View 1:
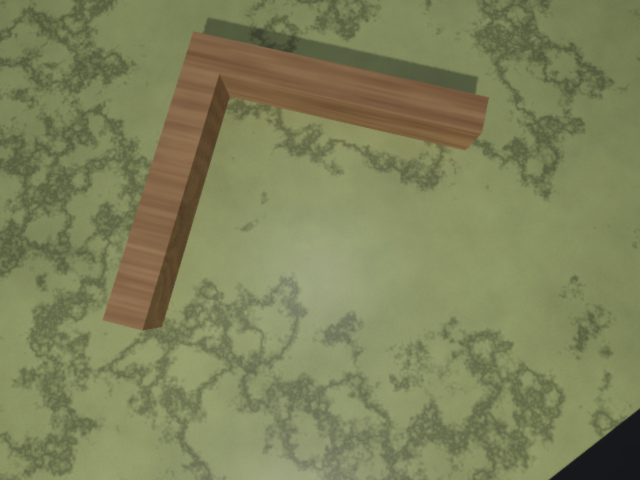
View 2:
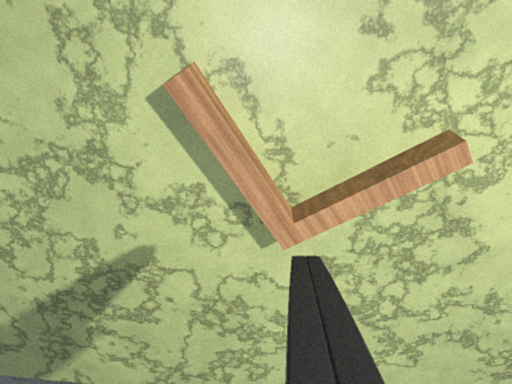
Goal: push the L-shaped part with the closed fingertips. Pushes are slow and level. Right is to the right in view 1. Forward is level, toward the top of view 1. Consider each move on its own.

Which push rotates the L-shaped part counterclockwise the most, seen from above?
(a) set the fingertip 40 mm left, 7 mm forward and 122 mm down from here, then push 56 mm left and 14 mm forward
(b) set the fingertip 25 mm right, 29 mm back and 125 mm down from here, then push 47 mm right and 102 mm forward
(b)

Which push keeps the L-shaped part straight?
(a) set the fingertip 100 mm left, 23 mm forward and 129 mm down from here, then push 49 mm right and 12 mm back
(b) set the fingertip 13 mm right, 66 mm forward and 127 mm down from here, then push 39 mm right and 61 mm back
(a)

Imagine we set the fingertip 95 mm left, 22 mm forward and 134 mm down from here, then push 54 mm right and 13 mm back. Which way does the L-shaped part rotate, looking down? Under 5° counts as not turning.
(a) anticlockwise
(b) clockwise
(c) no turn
c

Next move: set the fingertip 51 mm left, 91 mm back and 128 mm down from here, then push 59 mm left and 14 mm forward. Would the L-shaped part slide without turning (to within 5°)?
No.

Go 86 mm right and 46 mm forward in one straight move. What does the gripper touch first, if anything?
Nothing

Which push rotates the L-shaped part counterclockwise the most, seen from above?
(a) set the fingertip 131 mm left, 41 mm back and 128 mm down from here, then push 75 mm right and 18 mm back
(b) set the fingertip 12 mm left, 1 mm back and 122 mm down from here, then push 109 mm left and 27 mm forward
(a)

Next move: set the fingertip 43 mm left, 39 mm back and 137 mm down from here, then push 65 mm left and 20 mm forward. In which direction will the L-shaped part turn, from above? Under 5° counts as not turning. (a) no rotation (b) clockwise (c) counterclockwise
b

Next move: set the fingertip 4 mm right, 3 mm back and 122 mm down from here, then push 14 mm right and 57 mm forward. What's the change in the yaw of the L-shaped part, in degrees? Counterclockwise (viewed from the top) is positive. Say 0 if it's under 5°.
14

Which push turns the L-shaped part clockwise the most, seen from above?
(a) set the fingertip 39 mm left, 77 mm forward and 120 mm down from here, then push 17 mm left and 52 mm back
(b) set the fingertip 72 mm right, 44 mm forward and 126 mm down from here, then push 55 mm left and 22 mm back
(b)

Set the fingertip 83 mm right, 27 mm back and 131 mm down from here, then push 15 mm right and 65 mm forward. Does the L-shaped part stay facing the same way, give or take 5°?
No.

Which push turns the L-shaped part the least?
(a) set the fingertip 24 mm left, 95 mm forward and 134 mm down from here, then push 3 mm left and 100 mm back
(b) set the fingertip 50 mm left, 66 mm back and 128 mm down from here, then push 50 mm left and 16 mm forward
(a)

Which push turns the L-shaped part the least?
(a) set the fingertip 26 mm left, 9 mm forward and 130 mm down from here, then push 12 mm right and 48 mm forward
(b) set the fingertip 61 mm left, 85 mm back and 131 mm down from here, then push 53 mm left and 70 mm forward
(a)
